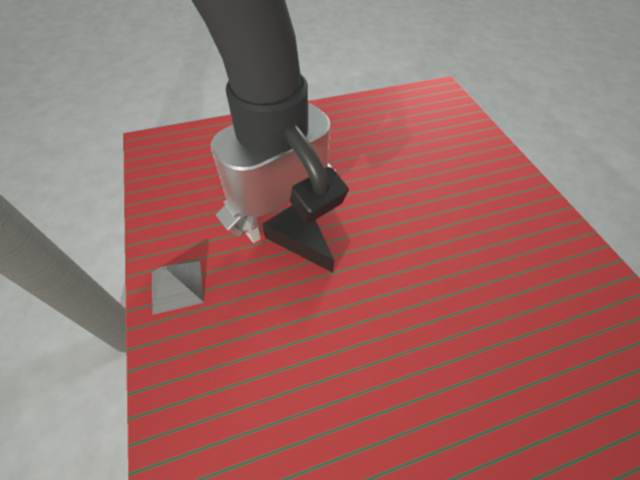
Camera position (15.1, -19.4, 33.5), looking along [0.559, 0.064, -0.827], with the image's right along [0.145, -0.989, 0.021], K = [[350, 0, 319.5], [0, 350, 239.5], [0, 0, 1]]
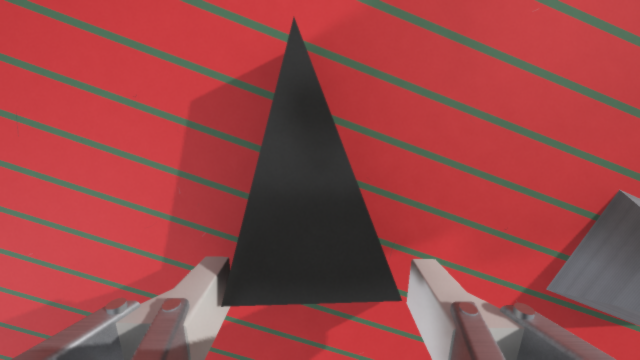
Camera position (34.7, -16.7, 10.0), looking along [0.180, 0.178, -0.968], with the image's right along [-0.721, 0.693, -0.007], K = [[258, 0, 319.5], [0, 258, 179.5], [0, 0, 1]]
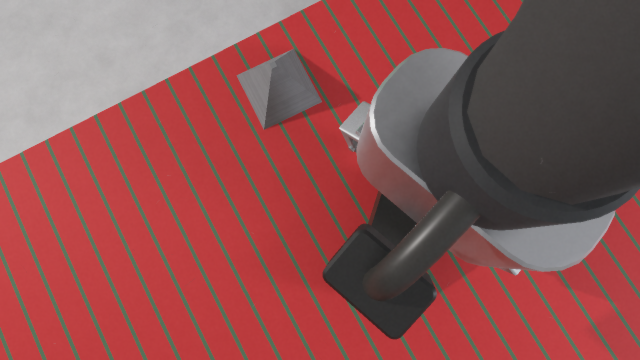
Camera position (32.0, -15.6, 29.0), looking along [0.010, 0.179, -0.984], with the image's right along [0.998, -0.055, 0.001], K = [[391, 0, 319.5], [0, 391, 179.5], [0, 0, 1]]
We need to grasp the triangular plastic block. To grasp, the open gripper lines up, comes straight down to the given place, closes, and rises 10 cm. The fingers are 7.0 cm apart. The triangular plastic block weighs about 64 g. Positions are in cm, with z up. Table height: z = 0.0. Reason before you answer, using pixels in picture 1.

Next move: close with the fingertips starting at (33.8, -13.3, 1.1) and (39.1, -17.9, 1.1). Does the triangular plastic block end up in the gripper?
Open fingertips: (282, 259) and (331, 225)
Their height above the table: 1.1 cm
Way in: clear.
The fingers overlap it by 1.6 cm from their tips.
Width at the pads: 3.6 cm
Once gripped, the pads press on it about 20° from head-on.
Weight: about 64 g
Center of mass: (300, 232), 1.4 cm horizontally from the middle of where it's gripped
The pads can hold that.
Answer: Yes
